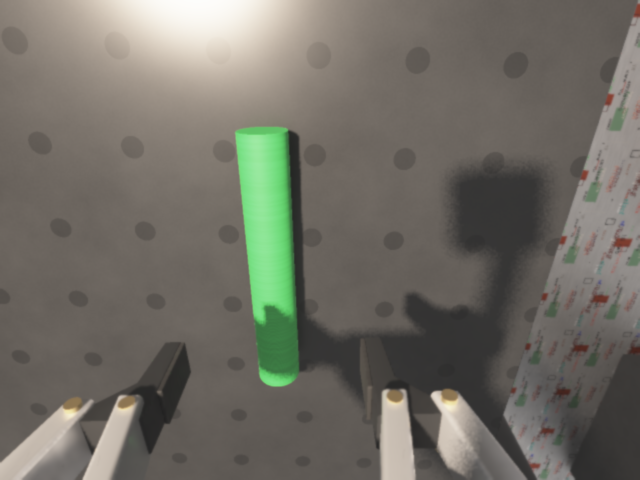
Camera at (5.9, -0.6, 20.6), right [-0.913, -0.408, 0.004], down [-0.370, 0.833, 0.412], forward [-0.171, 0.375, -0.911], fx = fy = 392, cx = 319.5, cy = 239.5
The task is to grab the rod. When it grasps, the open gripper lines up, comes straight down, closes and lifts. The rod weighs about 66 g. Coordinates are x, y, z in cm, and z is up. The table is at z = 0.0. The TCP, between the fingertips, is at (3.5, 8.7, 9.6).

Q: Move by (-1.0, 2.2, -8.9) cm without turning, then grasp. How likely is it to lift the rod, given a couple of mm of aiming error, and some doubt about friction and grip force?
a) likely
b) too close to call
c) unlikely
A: a

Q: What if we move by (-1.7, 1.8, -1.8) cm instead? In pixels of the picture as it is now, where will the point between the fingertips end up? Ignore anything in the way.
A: (299, 370)

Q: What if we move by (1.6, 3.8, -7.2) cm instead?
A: (235, 307)
